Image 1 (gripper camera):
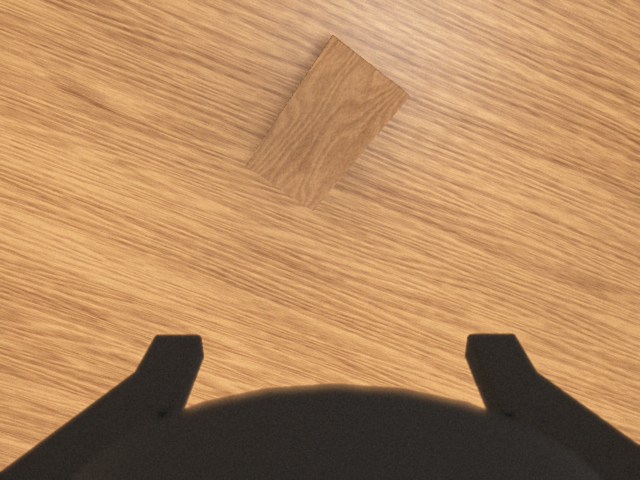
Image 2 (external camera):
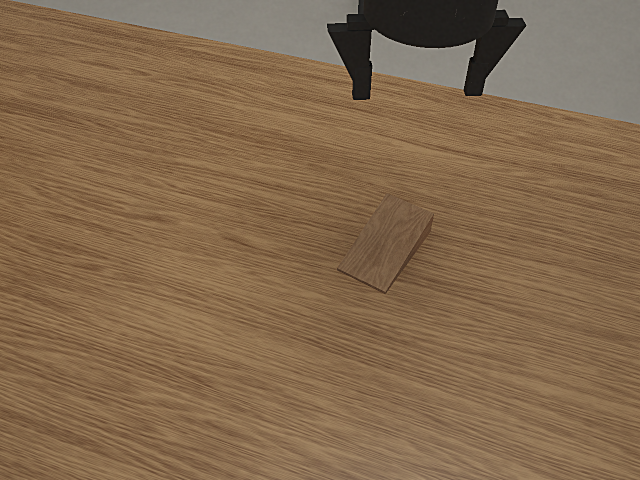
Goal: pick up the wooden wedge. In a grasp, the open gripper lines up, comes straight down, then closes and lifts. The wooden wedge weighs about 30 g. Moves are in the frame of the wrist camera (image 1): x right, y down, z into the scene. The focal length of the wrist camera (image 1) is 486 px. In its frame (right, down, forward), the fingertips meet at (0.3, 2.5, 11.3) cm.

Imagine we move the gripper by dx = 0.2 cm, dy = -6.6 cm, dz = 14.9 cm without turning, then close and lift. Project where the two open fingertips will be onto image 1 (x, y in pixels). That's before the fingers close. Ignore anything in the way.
(273, 164) and (386, 162)

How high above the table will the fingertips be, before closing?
0.7 cm

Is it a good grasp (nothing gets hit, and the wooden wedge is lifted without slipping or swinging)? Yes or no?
No
